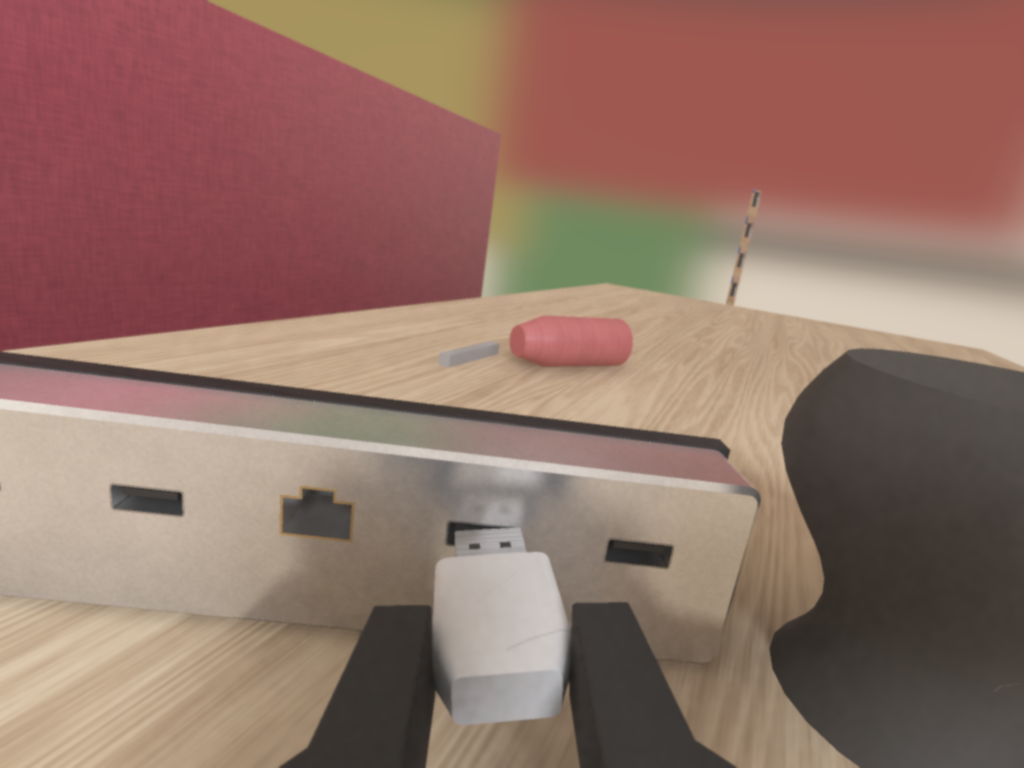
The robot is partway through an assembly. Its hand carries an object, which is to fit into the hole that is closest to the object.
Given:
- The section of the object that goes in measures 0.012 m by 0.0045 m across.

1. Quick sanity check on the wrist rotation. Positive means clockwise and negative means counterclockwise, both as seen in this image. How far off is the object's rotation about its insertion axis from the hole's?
-7.8°

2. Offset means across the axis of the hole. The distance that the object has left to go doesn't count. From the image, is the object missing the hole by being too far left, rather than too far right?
No

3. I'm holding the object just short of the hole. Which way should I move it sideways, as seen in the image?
Left.

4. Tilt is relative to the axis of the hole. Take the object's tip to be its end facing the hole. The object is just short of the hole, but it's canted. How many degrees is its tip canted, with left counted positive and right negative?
+4.8°

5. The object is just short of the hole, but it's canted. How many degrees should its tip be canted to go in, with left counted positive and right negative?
-4.8°
